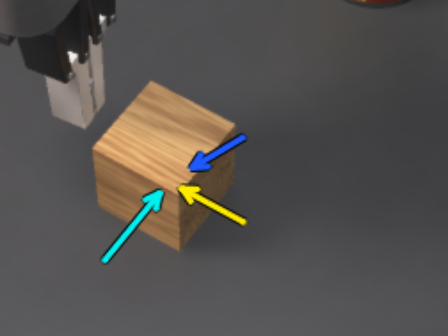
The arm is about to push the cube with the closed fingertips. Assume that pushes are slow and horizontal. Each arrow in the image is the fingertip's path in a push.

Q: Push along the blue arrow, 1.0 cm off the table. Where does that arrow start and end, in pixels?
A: From (243, 137) to (192, 167)

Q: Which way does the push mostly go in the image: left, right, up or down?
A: left

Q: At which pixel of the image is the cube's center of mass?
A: (165, 166)

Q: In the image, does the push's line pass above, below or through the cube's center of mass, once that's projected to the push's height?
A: Through it

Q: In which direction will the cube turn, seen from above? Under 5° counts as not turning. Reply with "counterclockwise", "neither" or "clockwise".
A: neither
